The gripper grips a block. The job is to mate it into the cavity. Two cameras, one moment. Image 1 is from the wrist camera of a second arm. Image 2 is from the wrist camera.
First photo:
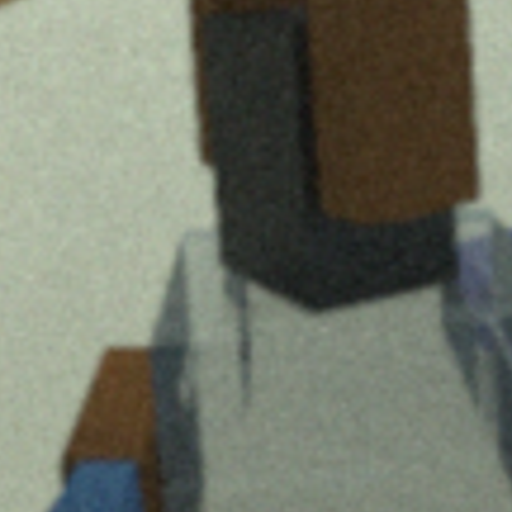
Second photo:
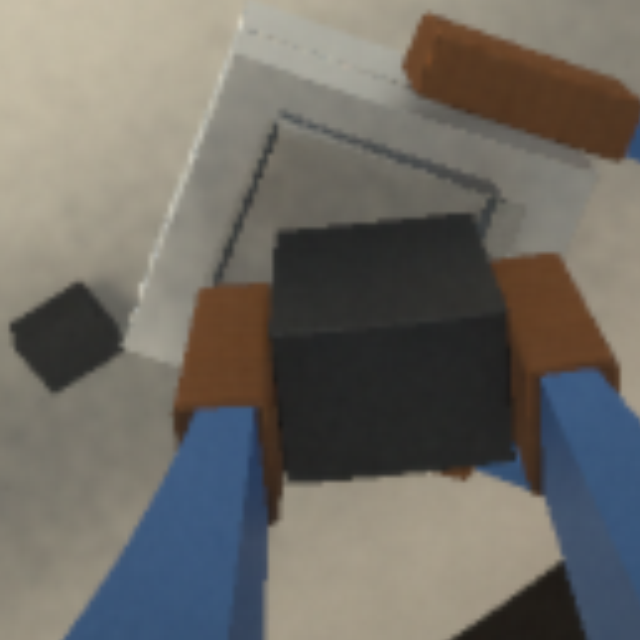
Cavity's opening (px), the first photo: (347,268)
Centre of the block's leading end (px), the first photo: (334,275)
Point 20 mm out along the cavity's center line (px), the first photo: (335,85)
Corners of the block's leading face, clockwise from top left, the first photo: (219,267), (353,241), (459,281), (310,317)
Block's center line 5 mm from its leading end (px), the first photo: (331,230)
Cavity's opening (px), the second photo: (358,269)
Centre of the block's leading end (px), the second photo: (378,289)
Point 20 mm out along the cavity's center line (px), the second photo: (366,343)
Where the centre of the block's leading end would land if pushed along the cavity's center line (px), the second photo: (378,288)
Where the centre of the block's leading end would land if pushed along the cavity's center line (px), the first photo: (334,277)

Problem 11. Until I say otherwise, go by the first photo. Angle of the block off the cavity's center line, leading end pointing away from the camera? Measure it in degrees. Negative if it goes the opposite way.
0

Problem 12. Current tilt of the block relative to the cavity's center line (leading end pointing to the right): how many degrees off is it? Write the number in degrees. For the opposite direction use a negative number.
0

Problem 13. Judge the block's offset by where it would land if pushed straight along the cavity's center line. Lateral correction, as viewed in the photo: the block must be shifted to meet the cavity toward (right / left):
Right

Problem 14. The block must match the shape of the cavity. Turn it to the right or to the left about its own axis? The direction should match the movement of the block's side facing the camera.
Left

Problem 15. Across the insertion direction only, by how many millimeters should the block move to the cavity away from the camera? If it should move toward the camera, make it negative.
+3.1 mm

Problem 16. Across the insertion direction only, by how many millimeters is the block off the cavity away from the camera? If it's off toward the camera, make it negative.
-3.1 mm

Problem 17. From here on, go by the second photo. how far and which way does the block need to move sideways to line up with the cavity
2.0 mm left

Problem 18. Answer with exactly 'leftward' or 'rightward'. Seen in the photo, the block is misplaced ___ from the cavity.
rightward
